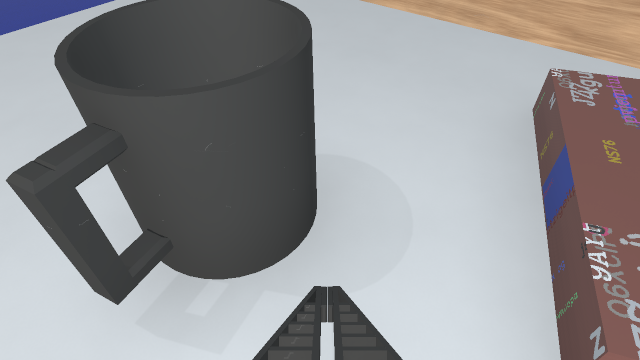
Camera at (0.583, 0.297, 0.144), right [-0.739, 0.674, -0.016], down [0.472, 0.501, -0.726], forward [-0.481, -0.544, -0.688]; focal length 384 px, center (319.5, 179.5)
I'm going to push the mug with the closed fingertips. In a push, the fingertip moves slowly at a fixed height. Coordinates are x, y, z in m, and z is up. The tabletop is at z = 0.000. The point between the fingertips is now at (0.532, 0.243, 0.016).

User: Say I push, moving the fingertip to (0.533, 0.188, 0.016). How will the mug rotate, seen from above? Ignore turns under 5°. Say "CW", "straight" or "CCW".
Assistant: straight

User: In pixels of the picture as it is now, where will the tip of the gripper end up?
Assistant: (242, 213)
